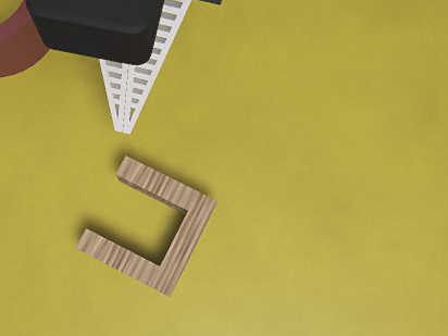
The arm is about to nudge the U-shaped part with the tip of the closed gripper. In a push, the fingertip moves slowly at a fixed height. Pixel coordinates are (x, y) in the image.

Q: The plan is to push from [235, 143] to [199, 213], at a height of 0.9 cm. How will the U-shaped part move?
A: It slides, and turns clockwise by about 5° (seen from above).
